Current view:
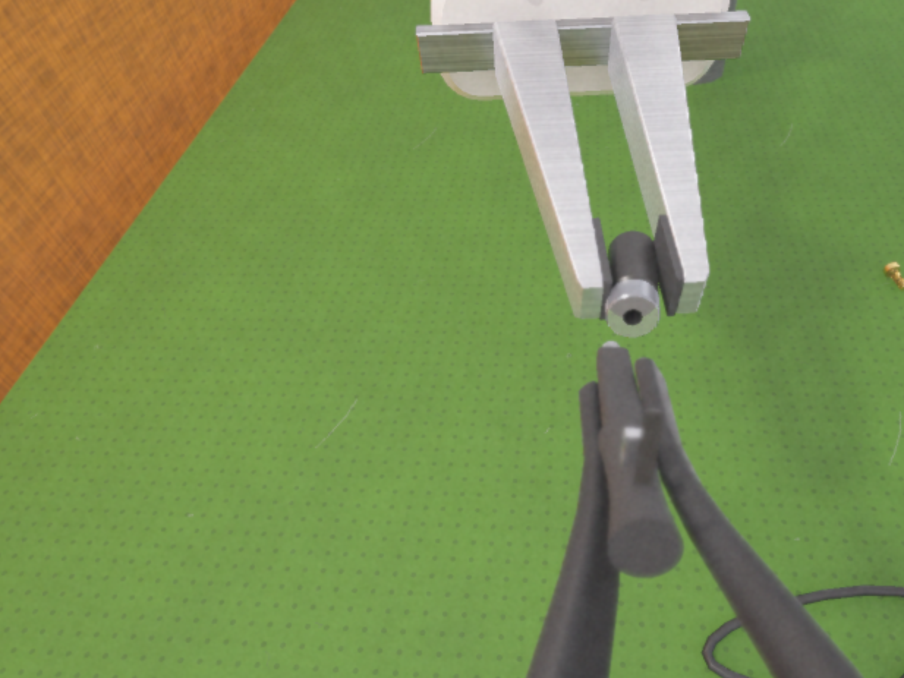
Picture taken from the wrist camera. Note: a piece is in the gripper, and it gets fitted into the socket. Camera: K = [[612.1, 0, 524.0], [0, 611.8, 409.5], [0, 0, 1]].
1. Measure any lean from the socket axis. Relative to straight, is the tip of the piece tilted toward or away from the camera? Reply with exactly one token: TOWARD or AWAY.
AWAY
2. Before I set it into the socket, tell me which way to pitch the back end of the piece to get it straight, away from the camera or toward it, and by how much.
Away from the camera by 18°
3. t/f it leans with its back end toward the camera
true
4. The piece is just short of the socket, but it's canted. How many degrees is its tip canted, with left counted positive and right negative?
+5°
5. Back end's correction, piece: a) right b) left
b
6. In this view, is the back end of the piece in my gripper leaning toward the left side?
No
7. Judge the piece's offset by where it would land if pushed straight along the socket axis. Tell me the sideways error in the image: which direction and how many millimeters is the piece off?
Left, 4.4 mm
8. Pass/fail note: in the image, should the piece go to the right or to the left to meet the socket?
To the right
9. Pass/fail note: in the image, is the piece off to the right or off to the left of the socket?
Off to the left
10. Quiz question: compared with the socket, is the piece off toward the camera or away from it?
Toward it
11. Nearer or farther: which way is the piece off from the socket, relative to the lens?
Nearer
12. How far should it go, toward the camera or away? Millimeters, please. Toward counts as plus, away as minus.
-2.9 mm
